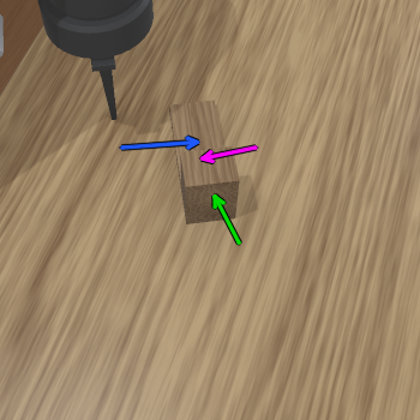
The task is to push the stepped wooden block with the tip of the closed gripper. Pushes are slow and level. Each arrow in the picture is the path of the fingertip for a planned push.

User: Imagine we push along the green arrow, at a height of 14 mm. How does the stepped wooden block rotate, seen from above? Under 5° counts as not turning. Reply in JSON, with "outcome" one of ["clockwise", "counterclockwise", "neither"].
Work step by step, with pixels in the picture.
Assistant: The push goes from (239, 242) to (214, 196).
In the picture, it goes mostly up.
The center of mass is at (205, 172). Projected to the push's height, it's at (205, 177).
The push's line passes through the center of mass.
Pushing up, through the center of mass, slides it with almost no turn.
Answer: {"outcome": "neither"}
